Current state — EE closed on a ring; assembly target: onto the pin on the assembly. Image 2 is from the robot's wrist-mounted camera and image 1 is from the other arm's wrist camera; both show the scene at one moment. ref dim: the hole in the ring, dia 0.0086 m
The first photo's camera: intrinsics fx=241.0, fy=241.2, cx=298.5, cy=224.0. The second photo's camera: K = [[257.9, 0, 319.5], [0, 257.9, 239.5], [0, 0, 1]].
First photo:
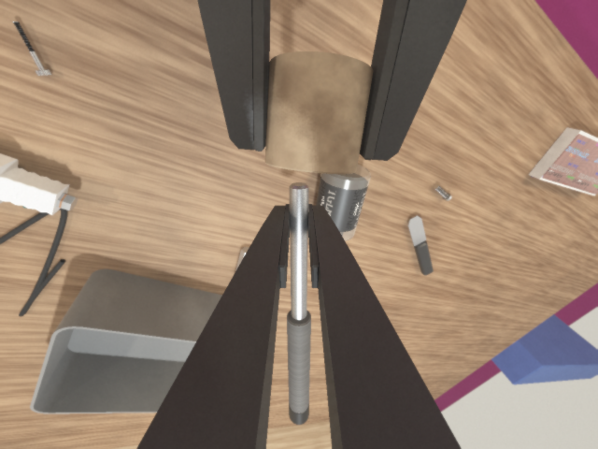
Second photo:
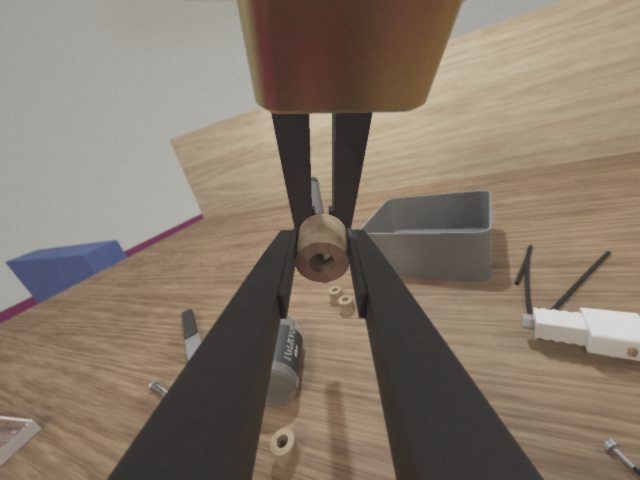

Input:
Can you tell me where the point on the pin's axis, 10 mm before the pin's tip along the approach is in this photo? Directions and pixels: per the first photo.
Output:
(299, 153)

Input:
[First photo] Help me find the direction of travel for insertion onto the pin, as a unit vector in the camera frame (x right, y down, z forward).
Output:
[0.00, 0.92, 0.40]

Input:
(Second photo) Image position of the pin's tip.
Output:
(325, 279)

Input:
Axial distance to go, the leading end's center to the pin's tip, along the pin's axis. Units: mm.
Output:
11.5 mm

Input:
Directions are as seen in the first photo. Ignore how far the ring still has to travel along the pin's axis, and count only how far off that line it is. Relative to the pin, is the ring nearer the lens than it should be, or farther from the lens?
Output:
Nearer

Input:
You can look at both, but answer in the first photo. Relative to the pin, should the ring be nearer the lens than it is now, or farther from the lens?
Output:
Farther

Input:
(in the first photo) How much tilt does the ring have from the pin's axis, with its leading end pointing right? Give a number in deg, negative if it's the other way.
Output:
-5

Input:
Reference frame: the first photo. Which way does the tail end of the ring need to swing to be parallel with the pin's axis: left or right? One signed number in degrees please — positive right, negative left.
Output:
-5

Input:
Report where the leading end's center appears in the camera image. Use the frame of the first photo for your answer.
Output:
(310, 167)

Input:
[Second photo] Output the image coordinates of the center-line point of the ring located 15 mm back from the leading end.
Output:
(322, 260)

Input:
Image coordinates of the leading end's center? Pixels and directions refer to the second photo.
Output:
(322, 233)

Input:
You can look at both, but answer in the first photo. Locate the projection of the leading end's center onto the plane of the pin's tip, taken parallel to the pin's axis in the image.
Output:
(309, 221)

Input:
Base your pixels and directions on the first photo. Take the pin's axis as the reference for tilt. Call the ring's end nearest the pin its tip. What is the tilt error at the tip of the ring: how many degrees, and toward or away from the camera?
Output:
4° toward the camera

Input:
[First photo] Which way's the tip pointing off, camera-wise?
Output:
Toward the camera.

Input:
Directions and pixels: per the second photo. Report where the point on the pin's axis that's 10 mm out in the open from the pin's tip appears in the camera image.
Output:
(327, 294)

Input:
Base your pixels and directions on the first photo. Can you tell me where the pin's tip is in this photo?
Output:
(299, 184)

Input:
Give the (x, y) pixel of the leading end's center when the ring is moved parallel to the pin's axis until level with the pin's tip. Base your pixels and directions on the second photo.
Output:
(320, 218)

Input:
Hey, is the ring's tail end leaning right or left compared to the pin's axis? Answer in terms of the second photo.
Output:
left

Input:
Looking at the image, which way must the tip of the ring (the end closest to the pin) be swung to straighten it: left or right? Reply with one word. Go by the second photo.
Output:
left
